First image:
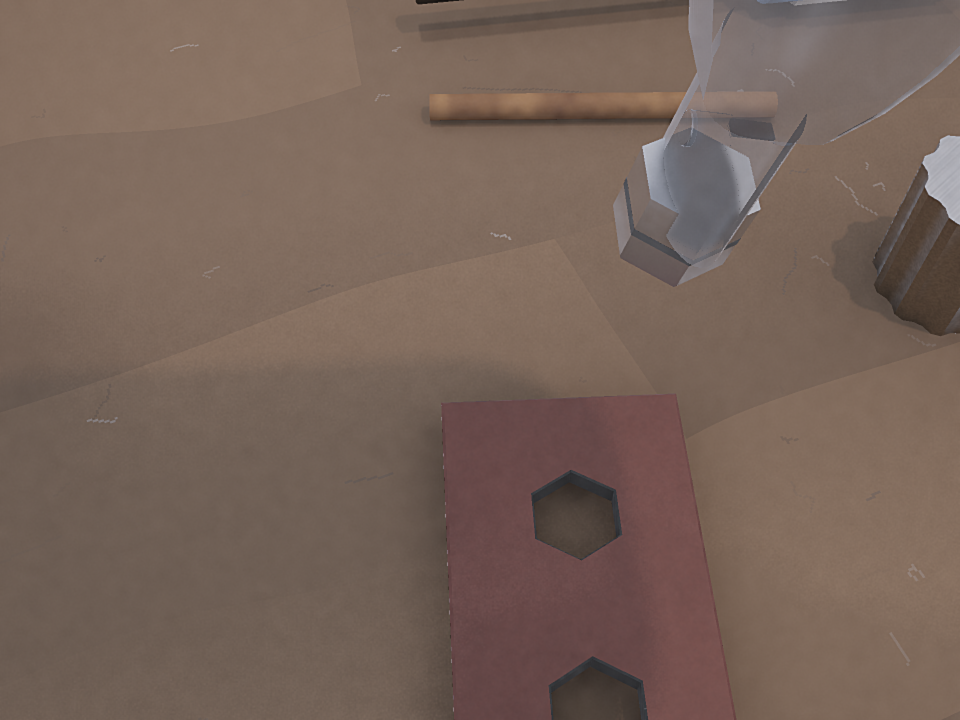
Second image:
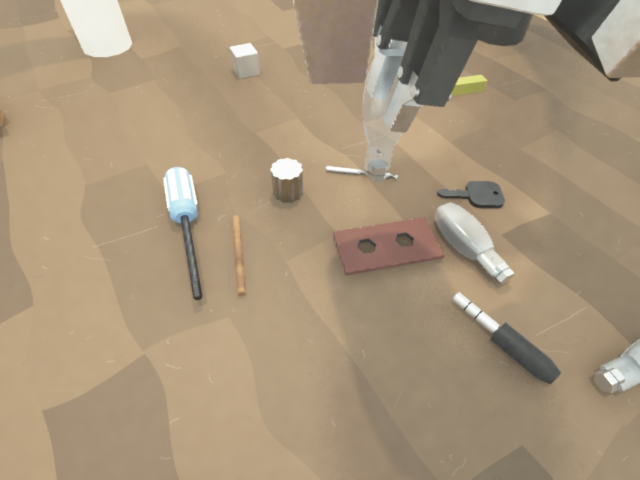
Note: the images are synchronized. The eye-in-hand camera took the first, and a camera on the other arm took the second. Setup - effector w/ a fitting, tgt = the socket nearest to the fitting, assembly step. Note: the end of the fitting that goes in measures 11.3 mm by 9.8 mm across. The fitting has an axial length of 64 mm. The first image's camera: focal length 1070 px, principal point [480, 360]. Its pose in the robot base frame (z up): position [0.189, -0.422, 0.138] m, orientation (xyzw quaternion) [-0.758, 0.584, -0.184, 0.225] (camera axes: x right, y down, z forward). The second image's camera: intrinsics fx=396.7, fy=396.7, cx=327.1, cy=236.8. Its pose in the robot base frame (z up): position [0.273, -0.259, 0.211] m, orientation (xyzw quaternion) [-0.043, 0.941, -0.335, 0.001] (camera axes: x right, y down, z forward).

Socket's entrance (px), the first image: [576, 513]
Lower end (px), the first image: [665, 238]
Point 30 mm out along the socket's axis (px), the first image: [600, 397]
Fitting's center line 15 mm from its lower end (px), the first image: [731, 126]
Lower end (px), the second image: [376, 177]
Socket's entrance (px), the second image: [366, 246]
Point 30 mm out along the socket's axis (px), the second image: [371, 215]
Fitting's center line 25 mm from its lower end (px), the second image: [382, 135]
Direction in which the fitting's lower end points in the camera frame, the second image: [-0.05, 0.77, 0.64]
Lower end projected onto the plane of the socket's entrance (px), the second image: [365, 242]
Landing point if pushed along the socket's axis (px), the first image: [598, 512]
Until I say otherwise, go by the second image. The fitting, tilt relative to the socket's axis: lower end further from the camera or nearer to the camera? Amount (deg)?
11 degrees nearer
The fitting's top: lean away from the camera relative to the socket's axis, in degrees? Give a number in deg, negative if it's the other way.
11
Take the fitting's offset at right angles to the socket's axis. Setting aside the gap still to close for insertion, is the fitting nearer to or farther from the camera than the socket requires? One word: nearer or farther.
farther
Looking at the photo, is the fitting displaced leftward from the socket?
Yes
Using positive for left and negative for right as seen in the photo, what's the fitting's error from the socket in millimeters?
+1 mm
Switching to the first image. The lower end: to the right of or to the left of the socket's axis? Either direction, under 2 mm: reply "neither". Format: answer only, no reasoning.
Right
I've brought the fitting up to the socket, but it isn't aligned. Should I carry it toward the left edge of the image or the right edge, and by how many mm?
The left edge, 3 mm
